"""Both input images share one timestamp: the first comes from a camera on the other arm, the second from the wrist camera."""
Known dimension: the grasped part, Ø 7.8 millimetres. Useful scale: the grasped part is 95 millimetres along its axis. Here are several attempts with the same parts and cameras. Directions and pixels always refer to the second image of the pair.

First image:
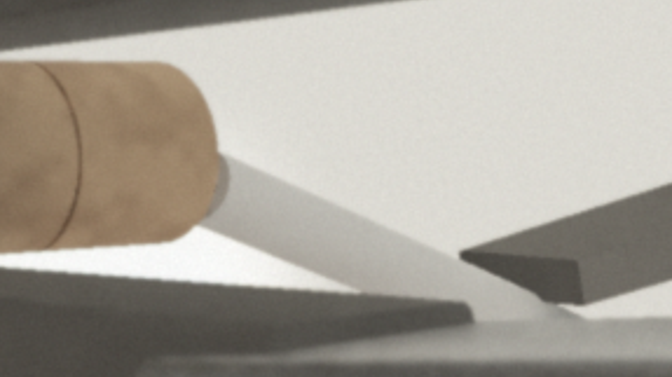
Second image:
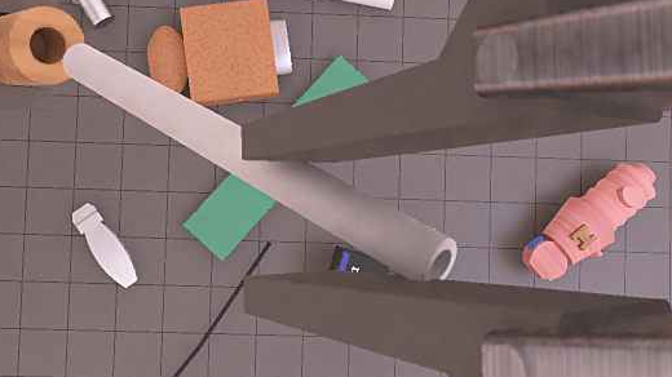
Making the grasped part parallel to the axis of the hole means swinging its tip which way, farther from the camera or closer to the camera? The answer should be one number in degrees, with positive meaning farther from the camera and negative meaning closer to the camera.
7
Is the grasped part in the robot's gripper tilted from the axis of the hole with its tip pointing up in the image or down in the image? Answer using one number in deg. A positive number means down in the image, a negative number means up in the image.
-19

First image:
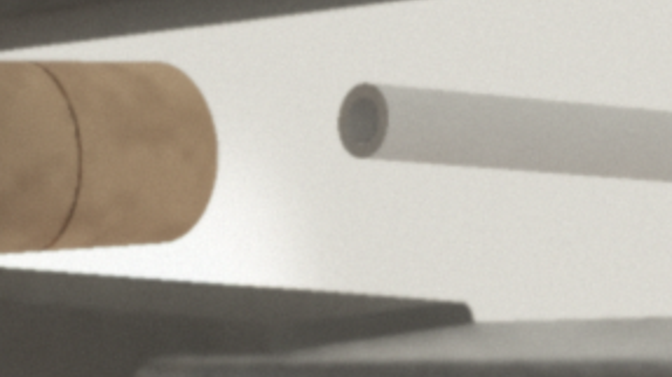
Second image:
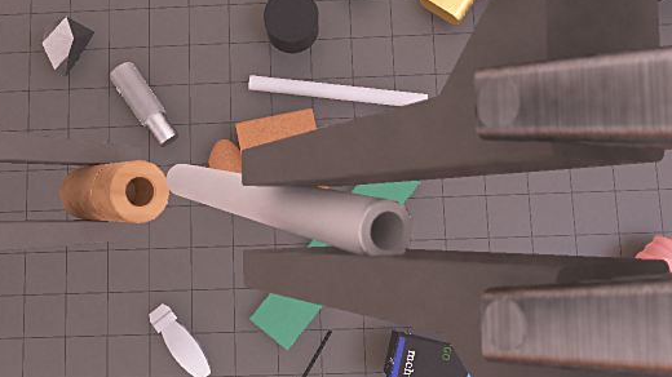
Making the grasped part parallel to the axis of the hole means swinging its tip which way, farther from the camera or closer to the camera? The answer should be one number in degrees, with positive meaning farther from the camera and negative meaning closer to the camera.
-10
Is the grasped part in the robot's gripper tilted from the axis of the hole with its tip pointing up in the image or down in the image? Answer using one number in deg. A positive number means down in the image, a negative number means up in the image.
-5

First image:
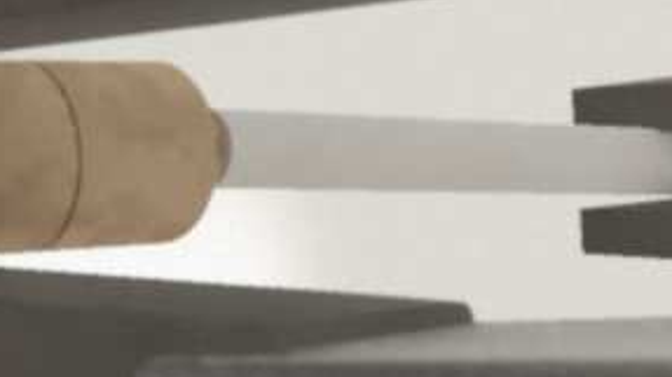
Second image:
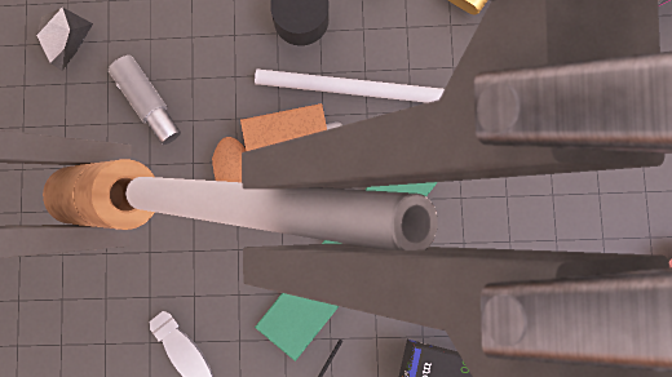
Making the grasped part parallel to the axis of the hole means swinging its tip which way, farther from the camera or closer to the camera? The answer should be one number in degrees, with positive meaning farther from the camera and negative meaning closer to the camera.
0
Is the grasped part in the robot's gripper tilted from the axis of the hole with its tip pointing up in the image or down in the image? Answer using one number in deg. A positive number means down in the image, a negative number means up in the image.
-3
